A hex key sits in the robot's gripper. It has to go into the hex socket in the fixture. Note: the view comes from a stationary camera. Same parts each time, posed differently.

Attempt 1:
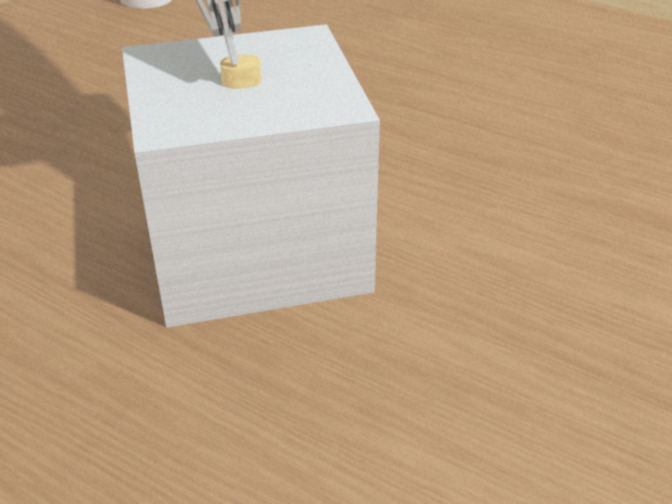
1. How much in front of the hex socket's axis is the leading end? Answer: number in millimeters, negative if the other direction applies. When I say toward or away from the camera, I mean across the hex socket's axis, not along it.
4.6
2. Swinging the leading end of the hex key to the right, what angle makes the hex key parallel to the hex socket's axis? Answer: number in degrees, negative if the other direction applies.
-8
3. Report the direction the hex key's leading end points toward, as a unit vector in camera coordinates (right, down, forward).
[0.13, 0.71, 0.69]

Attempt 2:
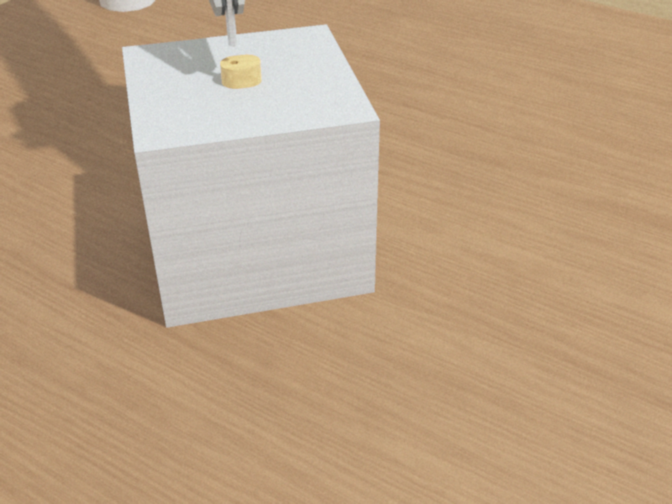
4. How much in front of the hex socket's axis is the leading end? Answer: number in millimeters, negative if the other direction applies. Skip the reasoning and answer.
0.0
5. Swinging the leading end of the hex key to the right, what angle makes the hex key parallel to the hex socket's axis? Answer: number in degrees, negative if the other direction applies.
0
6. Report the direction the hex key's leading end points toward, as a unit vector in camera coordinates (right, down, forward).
[0.01, 0.77, 0.63]

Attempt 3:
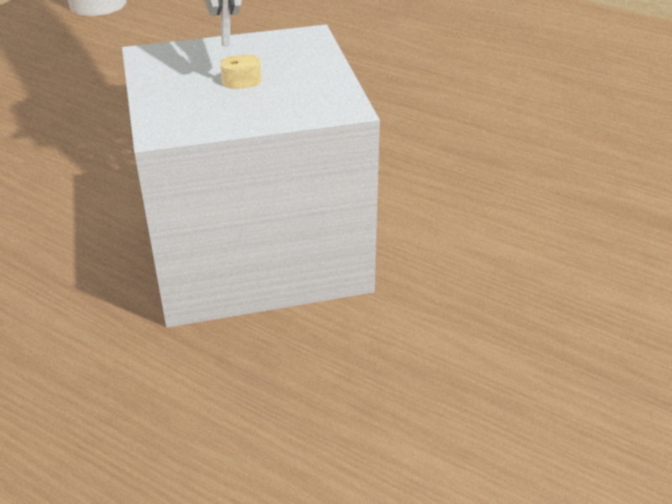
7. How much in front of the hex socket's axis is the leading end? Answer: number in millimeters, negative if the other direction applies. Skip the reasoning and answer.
0.0
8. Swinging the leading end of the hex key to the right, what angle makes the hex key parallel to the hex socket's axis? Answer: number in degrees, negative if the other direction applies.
4
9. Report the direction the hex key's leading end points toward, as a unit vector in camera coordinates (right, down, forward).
[-0.06, 0.79, 0.62]

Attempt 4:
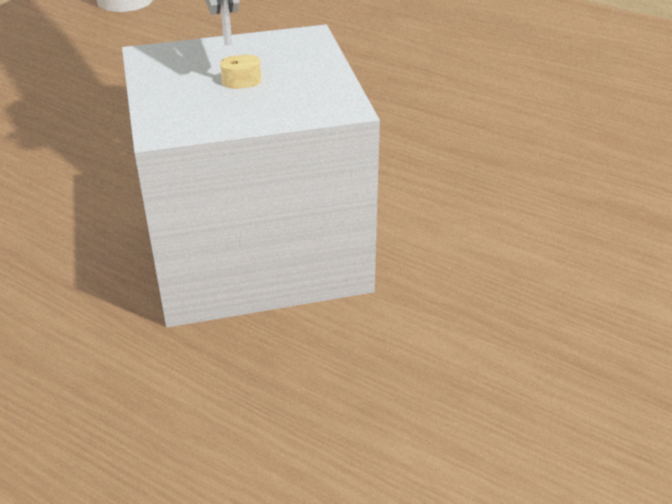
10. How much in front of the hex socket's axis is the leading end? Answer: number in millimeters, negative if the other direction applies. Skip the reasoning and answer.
0.2
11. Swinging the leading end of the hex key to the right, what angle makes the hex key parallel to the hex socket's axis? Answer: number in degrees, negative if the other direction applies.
0
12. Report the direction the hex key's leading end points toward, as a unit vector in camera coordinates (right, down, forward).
[0.01, 0.77, 0.63]
